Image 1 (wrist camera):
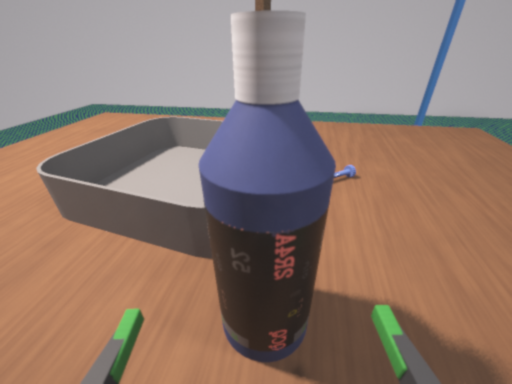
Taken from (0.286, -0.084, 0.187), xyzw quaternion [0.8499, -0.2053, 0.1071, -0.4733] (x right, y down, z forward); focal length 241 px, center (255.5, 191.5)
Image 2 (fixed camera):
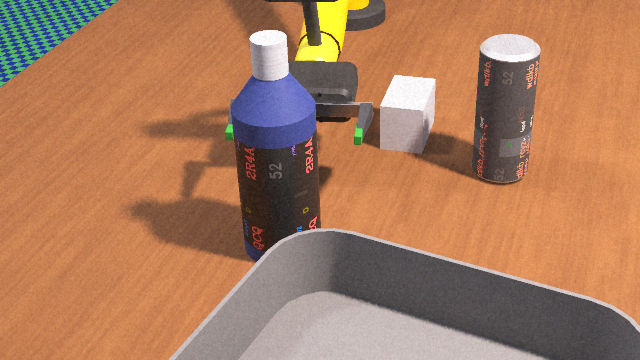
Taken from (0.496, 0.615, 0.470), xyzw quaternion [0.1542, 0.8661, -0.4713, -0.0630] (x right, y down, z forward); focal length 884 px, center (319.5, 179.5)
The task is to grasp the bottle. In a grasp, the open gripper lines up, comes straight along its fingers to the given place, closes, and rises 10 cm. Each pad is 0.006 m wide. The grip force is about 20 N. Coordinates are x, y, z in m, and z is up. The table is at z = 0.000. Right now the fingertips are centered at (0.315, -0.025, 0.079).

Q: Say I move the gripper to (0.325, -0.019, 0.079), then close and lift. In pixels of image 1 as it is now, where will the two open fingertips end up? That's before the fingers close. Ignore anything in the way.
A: (164, 294) and (376, 291)

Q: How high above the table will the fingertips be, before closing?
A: 0.079 m

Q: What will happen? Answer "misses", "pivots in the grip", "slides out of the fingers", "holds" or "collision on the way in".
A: misses

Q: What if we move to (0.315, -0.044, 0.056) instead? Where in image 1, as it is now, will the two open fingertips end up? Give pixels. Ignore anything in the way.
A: (160, 379) and (394, 376)

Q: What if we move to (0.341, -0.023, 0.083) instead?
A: (195, 283) and (407, 279)
